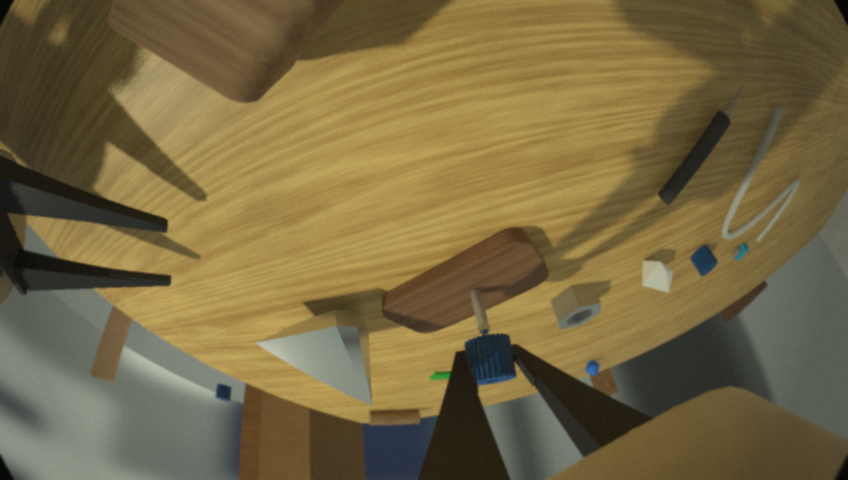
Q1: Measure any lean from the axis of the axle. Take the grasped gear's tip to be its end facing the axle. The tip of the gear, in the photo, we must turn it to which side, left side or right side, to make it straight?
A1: left
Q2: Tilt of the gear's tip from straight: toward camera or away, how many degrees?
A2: Toward, 5.4°
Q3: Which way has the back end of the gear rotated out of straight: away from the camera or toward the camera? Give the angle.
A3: Away from the camera, 5.4°
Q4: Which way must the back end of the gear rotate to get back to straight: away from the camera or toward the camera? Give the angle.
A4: Toward the camera, 5.4°
